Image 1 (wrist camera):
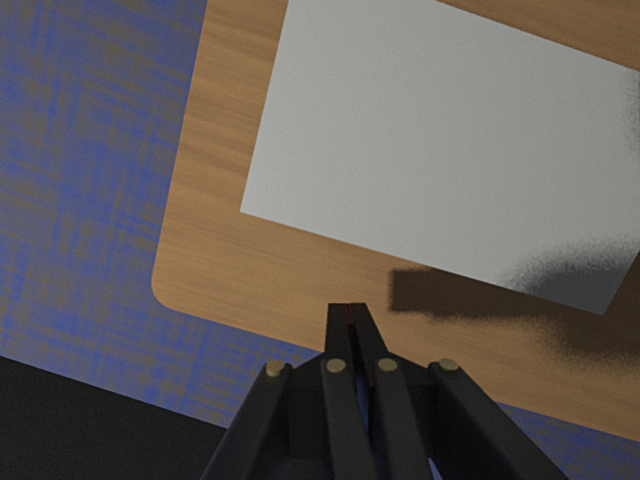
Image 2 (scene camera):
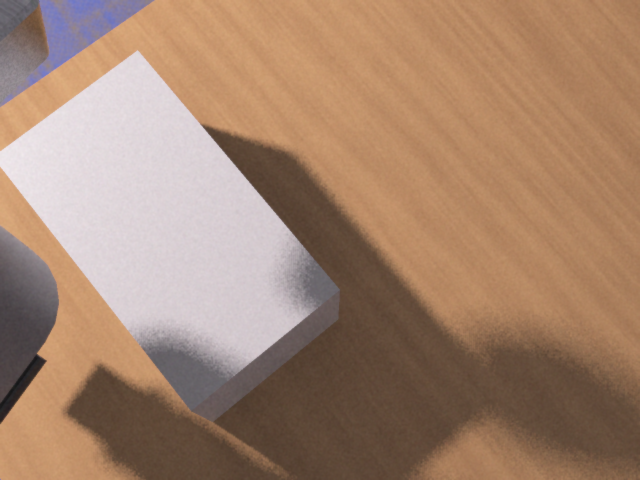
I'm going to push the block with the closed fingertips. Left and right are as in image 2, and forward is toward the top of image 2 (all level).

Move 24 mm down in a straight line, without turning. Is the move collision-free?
Yes
